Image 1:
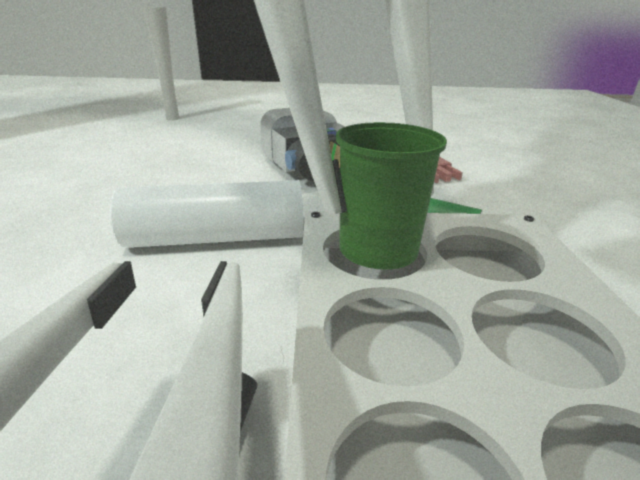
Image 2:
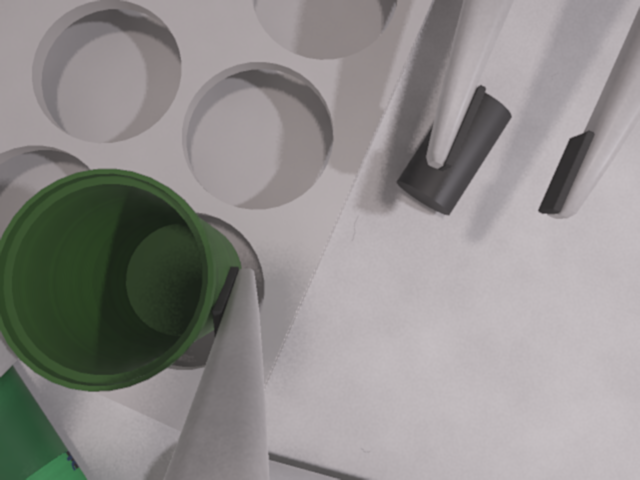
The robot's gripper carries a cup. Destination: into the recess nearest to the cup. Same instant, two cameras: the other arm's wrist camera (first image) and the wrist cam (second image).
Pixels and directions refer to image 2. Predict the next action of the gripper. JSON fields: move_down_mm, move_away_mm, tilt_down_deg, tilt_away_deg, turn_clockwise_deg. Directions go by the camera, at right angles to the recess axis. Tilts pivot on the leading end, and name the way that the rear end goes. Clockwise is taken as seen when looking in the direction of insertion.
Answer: {"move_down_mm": 3.0, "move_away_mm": 0.0, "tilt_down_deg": 0, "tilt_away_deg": 0, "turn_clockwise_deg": 0}
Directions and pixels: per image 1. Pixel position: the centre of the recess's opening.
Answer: [374, 248]
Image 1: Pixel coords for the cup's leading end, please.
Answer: [378, 247]
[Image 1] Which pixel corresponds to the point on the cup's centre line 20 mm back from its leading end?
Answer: [383, 205]
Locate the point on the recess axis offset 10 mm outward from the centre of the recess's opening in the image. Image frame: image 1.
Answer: [376, 229]
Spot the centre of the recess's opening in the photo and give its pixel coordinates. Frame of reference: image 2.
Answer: [186, 289]
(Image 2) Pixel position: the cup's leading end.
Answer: [183, 279]
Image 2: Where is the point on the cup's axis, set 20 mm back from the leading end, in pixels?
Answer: [158, 278]
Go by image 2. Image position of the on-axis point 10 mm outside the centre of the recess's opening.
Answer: [174, 290]
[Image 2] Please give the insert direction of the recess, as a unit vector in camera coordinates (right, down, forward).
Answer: [0.00, 0.10, 0.99]
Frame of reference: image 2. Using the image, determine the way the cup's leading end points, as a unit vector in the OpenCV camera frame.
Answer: [0.00, 0.10, 0.99]
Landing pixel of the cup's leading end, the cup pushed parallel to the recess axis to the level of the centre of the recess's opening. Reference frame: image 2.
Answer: [186, 279]
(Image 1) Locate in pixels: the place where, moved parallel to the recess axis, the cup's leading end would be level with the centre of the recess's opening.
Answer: [378, 252]
